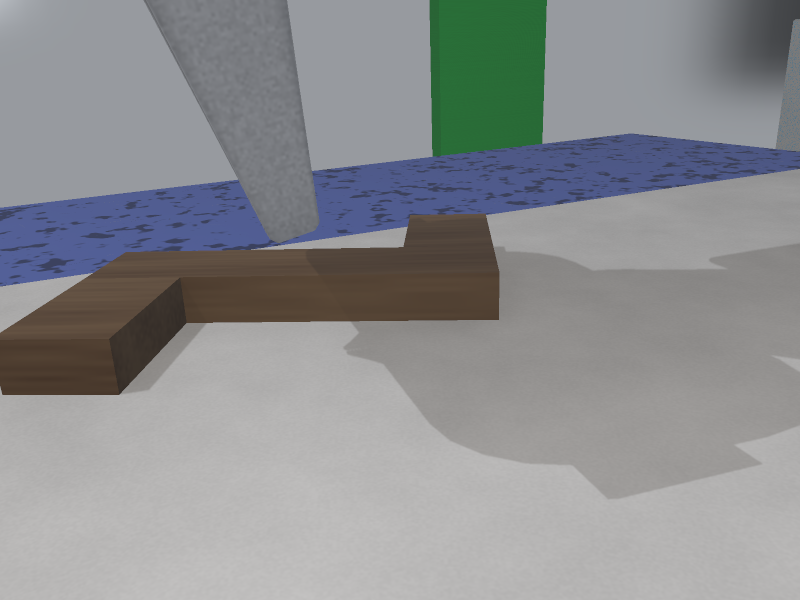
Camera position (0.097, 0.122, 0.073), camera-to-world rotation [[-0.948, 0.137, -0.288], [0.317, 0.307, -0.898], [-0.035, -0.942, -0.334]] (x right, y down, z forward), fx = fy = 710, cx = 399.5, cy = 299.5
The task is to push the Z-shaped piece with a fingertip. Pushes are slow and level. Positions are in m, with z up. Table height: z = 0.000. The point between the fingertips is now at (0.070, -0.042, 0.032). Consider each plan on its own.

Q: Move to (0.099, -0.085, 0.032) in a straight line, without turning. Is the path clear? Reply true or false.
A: true

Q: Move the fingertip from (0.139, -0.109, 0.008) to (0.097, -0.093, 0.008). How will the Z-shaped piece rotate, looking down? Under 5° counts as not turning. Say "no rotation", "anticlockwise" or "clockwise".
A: no rotation

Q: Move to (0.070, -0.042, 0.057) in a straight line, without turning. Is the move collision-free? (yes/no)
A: yes

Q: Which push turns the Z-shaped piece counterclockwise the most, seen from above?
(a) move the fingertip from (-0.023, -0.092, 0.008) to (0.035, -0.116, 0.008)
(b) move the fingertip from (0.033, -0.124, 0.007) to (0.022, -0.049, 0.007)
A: (a)

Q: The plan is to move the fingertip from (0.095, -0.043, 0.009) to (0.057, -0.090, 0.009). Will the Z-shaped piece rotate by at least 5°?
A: No

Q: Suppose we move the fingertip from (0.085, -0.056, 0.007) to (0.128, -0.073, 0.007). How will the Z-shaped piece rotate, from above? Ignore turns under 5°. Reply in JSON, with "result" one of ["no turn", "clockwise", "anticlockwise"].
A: {"result": "clockwise"}
